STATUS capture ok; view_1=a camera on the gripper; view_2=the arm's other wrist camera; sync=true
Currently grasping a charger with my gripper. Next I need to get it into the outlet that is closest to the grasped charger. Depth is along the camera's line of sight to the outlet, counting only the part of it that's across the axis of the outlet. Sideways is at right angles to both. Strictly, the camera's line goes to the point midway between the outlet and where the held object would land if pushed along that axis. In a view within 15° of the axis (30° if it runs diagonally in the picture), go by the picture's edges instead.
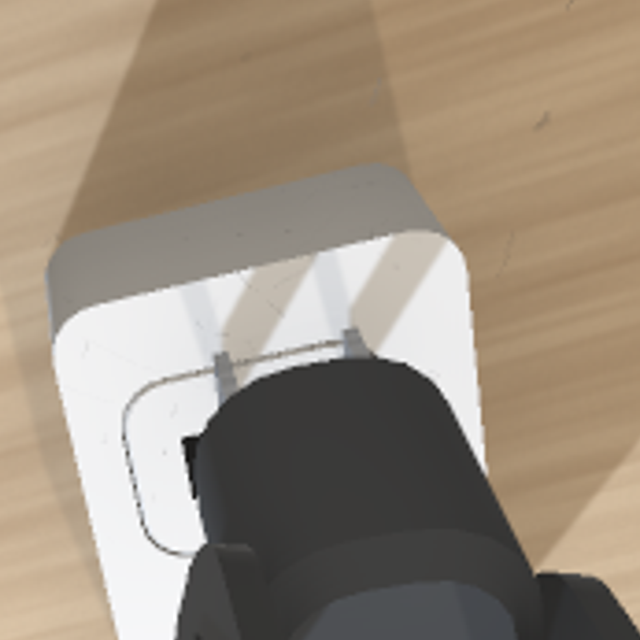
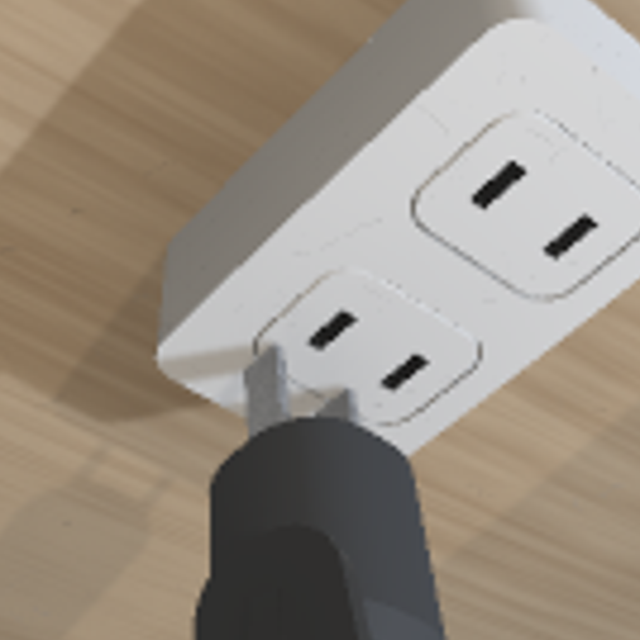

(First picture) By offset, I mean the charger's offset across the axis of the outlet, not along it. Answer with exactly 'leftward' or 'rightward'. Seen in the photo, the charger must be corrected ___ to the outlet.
leftward
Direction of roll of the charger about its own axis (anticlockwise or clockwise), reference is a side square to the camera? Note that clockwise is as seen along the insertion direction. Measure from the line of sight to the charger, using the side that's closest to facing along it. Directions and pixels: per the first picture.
Clockwise
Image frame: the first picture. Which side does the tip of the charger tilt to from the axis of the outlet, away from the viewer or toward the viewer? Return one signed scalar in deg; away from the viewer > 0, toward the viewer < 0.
-5.1
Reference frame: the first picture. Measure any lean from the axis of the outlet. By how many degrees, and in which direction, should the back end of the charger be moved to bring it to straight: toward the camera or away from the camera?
5.1°, toward the camera
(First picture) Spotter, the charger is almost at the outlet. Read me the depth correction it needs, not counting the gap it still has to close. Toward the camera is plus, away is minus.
-8.6 mm
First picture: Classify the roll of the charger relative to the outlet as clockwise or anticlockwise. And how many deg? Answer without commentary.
Clockwise, 2.6°
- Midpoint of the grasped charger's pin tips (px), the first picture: (286, 366)
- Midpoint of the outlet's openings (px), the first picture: (260, 453)
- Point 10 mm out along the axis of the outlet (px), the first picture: (275, 498)
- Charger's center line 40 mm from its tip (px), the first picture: (372, 604)
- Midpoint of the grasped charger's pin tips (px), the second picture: (300, 380)
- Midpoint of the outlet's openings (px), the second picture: (368, 352)
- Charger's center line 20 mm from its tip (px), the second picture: (311, 489)
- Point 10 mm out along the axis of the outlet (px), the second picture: (372, 407)
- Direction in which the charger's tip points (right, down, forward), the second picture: [-0.10, -0.58, 0.80]
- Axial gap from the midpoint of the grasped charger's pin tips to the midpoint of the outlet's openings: 0.4 mm
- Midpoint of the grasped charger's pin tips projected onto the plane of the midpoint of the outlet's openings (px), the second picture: (299, 377)
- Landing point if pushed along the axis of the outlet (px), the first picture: (285, 364)
